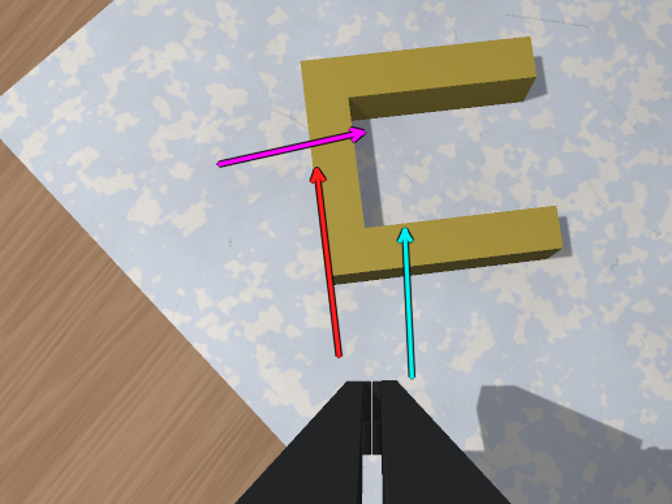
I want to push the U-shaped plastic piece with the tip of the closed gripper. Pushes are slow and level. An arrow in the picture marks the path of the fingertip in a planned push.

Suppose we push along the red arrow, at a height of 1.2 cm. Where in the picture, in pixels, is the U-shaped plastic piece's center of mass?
(407, 166)

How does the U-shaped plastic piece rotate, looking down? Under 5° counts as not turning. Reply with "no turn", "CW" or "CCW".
CW
